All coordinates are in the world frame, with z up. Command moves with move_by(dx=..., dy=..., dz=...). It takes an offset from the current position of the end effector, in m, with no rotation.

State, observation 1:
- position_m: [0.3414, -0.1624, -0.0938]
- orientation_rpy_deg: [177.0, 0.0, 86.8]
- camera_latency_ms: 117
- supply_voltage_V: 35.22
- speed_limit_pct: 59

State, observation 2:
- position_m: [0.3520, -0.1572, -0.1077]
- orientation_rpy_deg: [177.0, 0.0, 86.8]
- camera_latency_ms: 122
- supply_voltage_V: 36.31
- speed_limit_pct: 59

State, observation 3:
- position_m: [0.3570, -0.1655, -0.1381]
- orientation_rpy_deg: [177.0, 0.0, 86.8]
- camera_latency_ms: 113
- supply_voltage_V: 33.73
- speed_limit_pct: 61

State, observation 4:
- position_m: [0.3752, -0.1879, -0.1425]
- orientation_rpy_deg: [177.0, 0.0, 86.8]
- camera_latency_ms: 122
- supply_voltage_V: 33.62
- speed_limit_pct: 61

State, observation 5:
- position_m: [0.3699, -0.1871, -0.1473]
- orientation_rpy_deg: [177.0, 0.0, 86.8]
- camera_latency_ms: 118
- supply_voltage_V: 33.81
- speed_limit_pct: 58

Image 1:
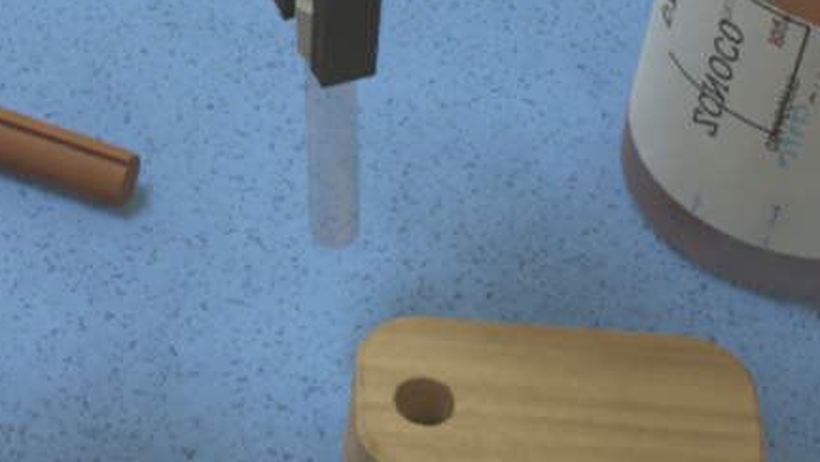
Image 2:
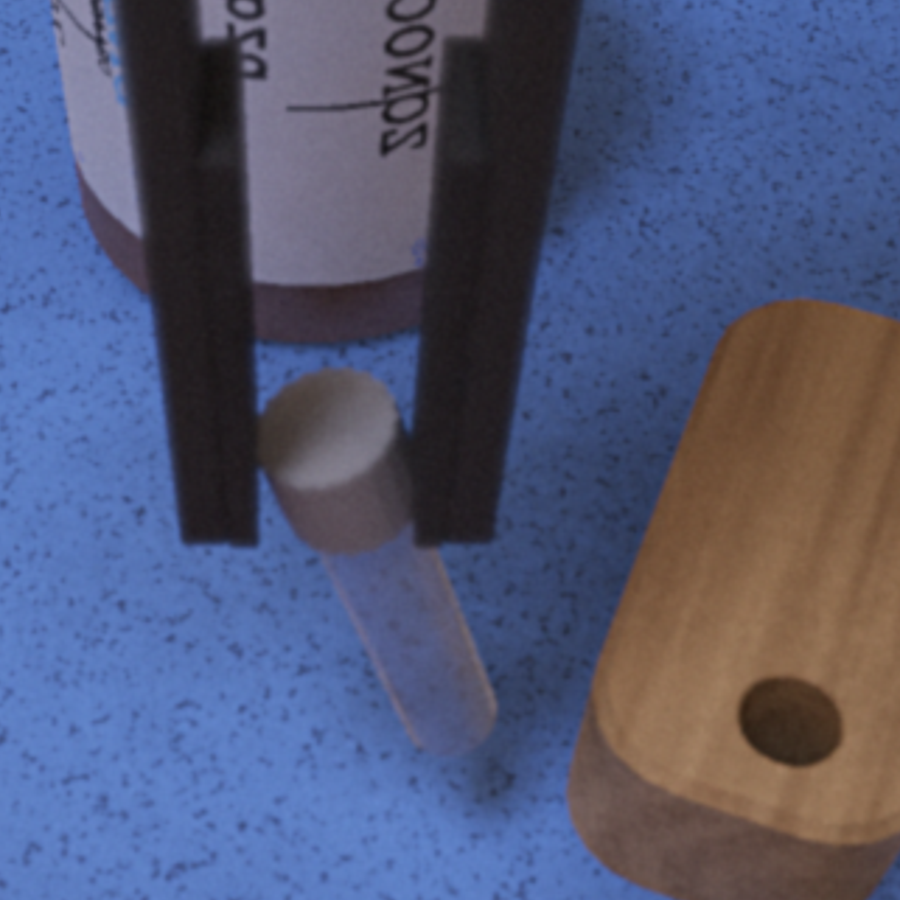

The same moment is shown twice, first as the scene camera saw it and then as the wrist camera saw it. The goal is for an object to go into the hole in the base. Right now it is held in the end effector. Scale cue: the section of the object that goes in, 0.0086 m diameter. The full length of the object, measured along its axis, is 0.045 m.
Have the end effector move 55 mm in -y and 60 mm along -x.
move_by(dx=-0.0600, dy=-0.0550, dz=0.0000)

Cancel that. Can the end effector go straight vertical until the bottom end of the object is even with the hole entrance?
move_by(dx=0.0000, dy=0.0000, dz=-0.0058)
